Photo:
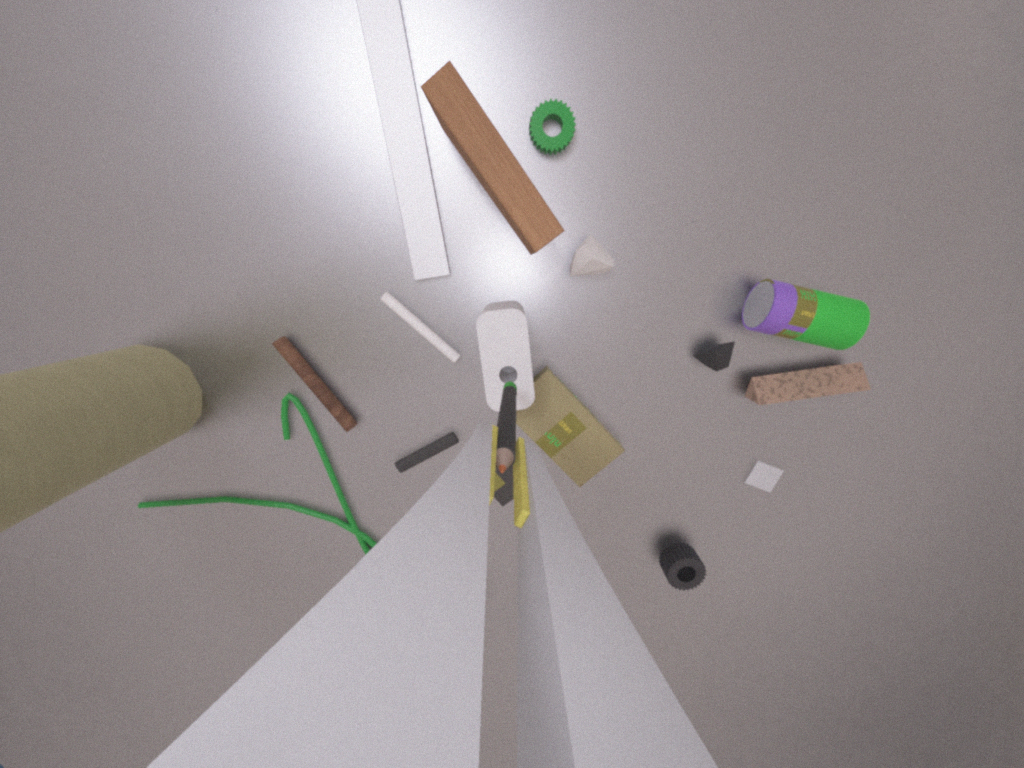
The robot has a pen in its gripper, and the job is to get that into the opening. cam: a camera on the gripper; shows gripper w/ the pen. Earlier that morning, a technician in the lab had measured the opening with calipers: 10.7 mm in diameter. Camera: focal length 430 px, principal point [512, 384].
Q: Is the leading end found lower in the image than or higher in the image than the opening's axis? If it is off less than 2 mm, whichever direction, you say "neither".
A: neither
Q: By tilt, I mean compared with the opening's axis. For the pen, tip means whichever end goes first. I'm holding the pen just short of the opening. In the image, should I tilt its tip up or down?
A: Up
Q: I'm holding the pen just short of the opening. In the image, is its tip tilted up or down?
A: Down
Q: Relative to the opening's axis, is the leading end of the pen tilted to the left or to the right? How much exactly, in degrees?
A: right, 1°
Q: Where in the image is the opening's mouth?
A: [508, 375]
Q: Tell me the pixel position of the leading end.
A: [510, 387]
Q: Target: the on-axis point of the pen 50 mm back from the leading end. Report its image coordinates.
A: [507, 412]
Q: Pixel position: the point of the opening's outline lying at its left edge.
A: [498, 375]
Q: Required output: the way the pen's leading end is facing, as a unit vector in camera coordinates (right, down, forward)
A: [0.02, -0.19, 0.98]
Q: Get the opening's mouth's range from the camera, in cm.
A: 24.6 cm
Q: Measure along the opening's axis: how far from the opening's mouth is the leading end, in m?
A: Hard to tell when looking along the axis: probably 0.0160 to 0.0410 m. A look from the side would help.
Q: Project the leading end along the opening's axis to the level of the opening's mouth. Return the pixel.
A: [510, 375]
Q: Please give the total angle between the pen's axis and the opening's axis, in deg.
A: 5°
